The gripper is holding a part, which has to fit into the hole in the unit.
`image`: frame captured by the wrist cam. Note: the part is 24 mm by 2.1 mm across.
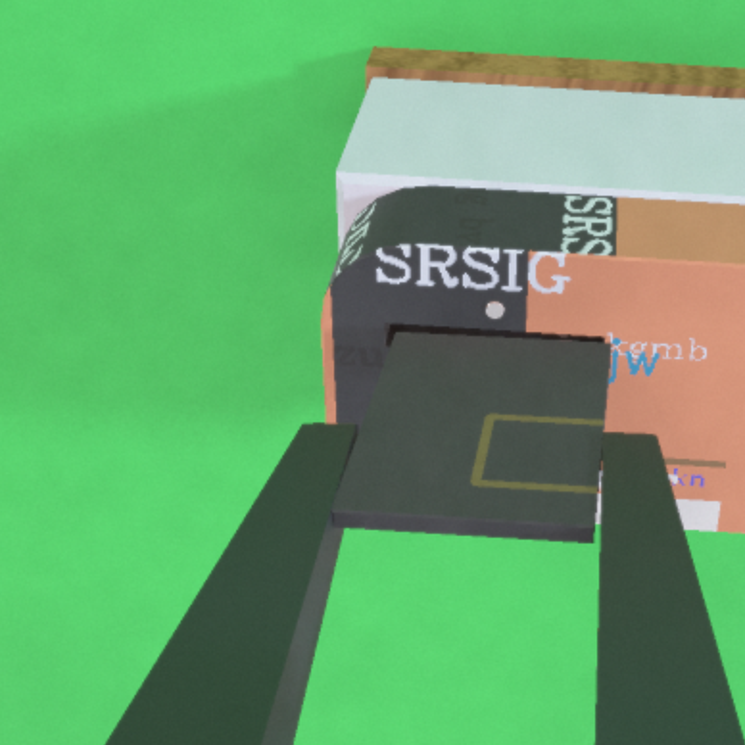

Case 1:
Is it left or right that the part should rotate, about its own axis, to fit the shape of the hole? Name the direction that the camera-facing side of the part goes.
Right
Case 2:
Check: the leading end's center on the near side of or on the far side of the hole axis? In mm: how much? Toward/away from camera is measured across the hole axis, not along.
Near side, 2.3 mm
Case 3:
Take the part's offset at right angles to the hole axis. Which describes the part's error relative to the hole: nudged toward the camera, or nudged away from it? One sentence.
It's nudged toward the camera.
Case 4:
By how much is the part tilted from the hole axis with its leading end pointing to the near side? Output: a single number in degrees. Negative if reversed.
-3
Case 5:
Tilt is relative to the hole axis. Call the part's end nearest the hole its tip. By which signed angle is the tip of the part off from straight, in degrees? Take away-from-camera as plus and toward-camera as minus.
+3°
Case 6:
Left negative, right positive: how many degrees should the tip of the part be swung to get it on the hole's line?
-3°
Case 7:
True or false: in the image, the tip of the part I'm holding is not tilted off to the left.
True
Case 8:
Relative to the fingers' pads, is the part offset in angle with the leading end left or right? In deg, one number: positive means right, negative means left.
2
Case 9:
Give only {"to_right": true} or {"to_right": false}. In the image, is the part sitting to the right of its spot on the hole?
{"to_right": true}
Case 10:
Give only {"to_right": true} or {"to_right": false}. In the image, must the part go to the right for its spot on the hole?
{"to_right": false}
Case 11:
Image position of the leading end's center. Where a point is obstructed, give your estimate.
(503,344)
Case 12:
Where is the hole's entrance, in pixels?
(494,341)
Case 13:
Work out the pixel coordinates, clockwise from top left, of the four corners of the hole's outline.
(383,322), (605,336), (603,360), (384,346)
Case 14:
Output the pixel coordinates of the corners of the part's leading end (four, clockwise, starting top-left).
(396,331), (611,342), (611,358), (397,347)
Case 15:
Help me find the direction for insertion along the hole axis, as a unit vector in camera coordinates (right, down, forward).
[0.05, -0.51, 0.86]
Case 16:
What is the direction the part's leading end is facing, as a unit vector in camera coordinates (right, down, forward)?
[0.09, -0.45, 0.89]
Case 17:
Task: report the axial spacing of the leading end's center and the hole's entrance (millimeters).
3.6 mm
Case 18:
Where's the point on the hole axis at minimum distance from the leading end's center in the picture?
(491,360)
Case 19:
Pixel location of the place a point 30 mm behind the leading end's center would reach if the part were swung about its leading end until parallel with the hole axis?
(478,531)
